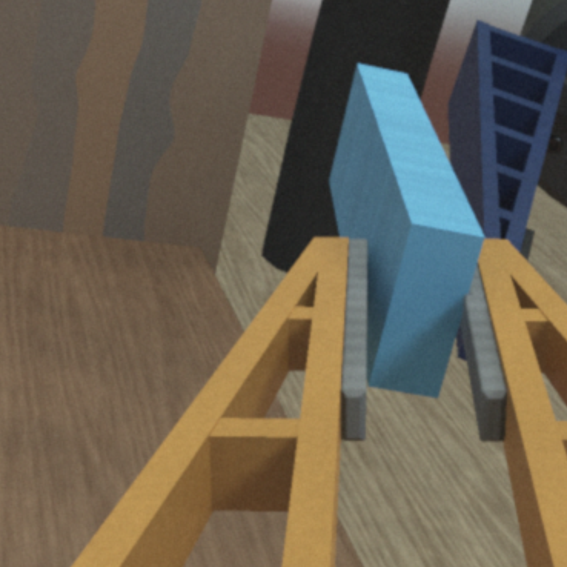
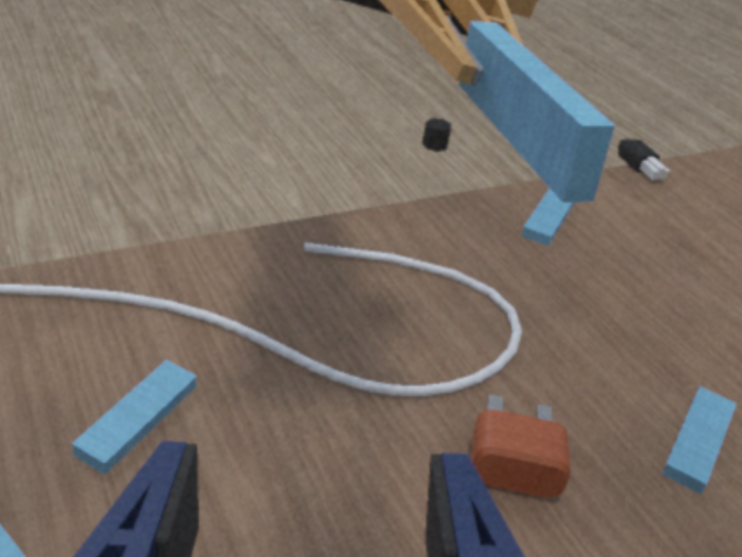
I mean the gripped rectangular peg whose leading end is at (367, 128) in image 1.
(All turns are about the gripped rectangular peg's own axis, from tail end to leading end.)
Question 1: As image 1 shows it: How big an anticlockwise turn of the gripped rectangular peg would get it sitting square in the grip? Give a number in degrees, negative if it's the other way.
13

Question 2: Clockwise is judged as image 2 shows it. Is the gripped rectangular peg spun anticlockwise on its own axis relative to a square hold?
Yes

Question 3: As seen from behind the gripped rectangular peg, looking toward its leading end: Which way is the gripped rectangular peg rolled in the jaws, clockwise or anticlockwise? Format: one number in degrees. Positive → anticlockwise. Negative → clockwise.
-13

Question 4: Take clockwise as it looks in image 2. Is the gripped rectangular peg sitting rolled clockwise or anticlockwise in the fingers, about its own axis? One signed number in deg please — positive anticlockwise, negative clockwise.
13
